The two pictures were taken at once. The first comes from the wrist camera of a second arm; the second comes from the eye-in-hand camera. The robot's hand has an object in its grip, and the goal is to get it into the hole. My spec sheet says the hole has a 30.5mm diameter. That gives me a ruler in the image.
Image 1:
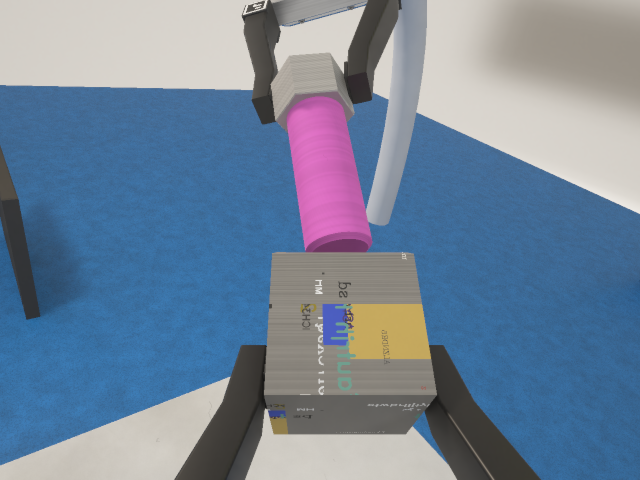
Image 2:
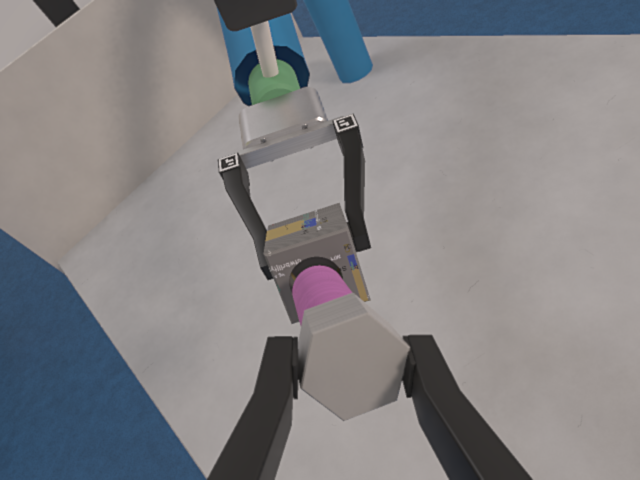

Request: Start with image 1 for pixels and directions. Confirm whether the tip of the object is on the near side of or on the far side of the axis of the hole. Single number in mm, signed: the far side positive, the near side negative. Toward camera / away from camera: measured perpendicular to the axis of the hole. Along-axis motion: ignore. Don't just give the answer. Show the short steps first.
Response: Image 1: tip at (339,252), hole at (343,286)
Image 2: tip at (318,290), hole at (316,281)
Let g be the gap along the axis, d the offset away from image 1's camera, and s the offset to the right in image 1
s ≈ -0.8 mm
In image 1 it looks 13.9 mm out along the axis: 0.86 g - 0.5 d = 13.9
In image 2 it looks 4.6 mm out along the axis: 0.44 g + 0.89 d + 0.1 s = 4.6
Solving: g = 14.9 mm, d = -2.1 mm
Final answer: -2.1
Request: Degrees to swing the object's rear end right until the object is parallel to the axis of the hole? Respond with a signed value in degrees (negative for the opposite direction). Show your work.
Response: Tip at (339,252)
50 mm back along its center line: (321,152)
If it were straight, that would be at (335,164)
The difference has a component of 12.8 px left
At about 2.18 px/mm, that's 12.8 / 2.18 = 5.9 mm
Its rear end leans asin(5.9 / 50) = 7° that way, so its tip points right
Final answer: +7
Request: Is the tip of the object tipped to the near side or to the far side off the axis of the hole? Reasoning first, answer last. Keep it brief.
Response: Tip at (339,252)
50 mm back along its center line: (321,152)
If it were straight, that would be at (335,164)
The difference has a component of 14.6 px to the near side
At about 1.61 px/mm, that's 14.6 / 1.61 = 9.1 mm
Its rear end leans asin(9.1 / 50) = 10° that way, so its tip points to the far side
Final answer: far side
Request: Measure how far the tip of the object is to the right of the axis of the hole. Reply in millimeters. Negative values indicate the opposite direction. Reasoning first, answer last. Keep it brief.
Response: Tip at (339,252), hole at (343,286)
Gap along the axis ≈ 14.9 mm
Pushed straight in, it lands at (341,284)
Its miss has a component of 2.0 px left
Scale that way ≈ 2.59 px/mm
Offset = 2.0 / 2.59 = 0.8 mm
Final answer: -0.8
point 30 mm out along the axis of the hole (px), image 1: (340,225)
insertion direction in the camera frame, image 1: [0.01, 0.82, -0.58]
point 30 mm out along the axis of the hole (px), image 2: (319,308)
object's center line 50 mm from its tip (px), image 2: (333,322)
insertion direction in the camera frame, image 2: [-0.04, -0.37, 0.93]
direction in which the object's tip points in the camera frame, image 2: [-0.12, -0.17, 0.98]
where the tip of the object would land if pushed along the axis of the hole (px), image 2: (316,278)
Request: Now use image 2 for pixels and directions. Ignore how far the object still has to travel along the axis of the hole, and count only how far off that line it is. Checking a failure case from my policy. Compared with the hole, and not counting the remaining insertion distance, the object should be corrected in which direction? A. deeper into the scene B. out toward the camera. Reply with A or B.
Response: A
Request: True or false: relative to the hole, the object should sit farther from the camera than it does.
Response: True
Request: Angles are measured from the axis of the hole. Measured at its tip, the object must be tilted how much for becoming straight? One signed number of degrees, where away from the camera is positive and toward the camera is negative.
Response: -11°
